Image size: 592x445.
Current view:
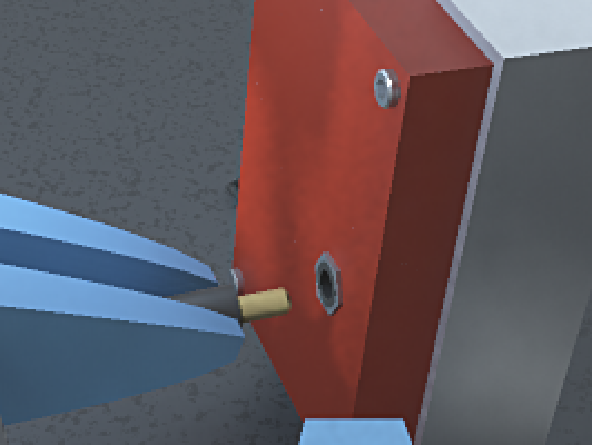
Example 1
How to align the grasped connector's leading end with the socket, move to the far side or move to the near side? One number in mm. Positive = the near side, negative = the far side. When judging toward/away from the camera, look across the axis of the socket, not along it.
1.6
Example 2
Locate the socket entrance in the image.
(326, 284)
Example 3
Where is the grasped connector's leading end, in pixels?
(289, 300)
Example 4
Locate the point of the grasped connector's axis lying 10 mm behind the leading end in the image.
(241, 309)
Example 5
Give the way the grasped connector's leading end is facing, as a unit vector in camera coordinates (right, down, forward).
[0.98, -0.20, 0.04]
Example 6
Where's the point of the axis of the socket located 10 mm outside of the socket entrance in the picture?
(280, 292)
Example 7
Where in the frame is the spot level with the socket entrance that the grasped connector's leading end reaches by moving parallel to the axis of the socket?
(325, 294)
